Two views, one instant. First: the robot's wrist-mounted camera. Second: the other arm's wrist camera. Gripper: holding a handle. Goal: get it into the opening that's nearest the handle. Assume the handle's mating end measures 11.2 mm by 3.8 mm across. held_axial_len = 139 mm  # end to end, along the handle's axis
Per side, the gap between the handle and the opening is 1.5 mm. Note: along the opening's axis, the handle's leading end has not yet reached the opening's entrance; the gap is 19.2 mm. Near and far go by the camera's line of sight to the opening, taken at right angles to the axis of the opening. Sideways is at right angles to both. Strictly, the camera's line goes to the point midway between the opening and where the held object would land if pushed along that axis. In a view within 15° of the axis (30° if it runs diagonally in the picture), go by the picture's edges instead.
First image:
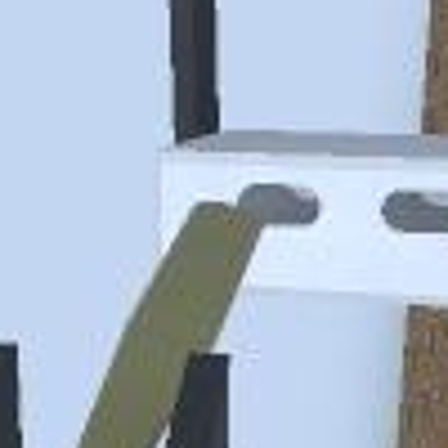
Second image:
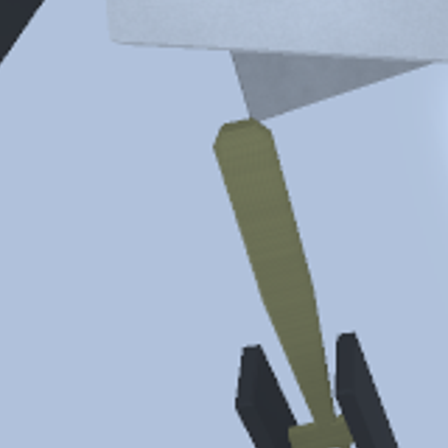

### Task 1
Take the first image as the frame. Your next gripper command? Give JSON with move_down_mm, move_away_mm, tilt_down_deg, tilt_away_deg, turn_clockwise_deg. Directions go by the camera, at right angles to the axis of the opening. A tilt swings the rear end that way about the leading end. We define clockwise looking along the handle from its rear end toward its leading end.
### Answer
{"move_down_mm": 2.2, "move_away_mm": -1.5, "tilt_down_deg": -13, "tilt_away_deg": 3, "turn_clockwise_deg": -13}
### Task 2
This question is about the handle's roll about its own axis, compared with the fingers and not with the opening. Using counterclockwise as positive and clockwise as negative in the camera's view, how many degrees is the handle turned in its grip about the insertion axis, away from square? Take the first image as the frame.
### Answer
-10°
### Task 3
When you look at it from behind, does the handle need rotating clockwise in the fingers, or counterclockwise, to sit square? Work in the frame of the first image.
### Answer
counterclockwise
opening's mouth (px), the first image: x=278, y=205
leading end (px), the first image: x=231, y=211
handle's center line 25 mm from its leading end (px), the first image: x=204, y=266
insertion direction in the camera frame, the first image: [0.30, -0.25, 0.92]
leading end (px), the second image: x=238, y=125
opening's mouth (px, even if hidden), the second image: x=248, y=32
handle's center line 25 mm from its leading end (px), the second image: x=264, y=214
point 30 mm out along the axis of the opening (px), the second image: x=253, y=168
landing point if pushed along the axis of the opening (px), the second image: x=234, y=35
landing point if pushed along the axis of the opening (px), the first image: x=265, y=196
